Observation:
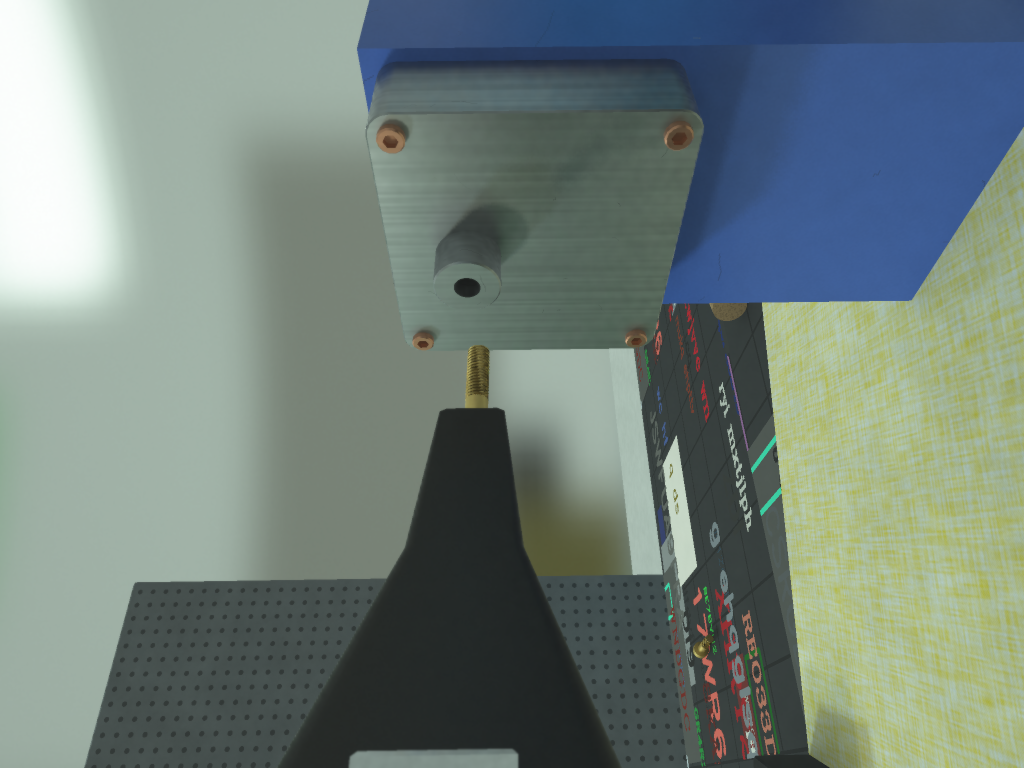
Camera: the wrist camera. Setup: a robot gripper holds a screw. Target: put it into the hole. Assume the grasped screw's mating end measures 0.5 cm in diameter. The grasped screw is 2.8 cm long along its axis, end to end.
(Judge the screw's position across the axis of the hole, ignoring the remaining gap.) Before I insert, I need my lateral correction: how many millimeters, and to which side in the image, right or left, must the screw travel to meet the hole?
3.1 mm, left
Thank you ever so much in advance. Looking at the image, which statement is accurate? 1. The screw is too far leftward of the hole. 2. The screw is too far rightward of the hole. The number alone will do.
2
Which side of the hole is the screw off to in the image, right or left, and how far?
Right, 3.1 mm
